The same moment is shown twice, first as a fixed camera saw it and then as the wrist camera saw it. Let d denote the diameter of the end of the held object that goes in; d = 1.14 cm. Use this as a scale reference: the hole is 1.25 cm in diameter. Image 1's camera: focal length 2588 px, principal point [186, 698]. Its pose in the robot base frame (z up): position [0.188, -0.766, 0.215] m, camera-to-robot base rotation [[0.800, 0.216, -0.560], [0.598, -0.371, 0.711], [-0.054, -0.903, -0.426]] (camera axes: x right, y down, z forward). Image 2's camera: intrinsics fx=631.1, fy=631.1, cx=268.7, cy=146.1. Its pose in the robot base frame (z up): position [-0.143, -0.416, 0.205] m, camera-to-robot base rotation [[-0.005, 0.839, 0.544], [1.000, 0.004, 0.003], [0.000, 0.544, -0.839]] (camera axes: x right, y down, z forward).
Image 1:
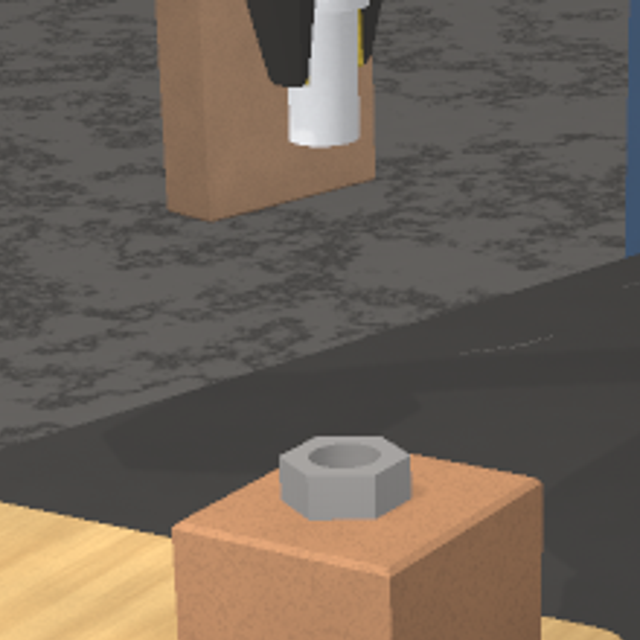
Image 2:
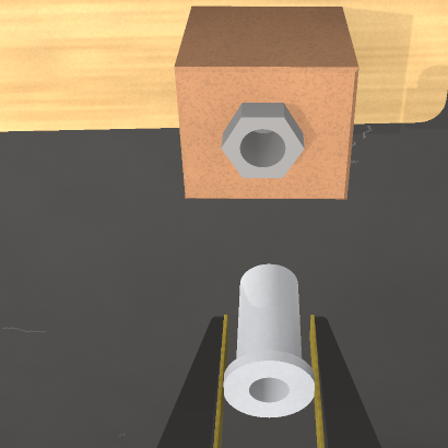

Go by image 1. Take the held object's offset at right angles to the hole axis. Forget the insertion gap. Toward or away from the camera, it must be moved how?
Toward the camera
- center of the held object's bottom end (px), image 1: [324, 137]
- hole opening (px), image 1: [344, 455]
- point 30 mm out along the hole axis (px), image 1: [339, 286]
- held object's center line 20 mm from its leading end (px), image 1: [322, 14]
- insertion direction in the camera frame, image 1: [0.05, 0.90, 0.43]
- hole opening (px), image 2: [262, 148]
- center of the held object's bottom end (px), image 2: [269, 285]
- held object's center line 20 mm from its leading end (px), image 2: [269, 371]
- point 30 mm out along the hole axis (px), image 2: [261, 219]
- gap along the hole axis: 54 mm
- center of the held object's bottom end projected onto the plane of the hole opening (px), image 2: [269, 138]
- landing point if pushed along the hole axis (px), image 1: [334, 449]
